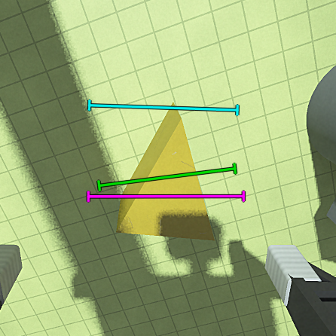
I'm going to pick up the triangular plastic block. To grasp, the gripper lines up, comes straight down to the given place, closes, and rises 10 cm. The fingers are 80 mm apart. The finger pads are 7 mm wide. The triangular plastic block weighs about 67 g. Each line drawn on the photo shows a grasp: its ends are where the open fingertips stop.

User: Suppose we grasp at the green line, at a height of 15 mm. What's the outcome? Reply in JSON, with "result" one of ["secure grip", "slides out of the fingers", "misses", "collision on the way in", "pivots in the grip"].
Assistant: {"result": "secure grip"}
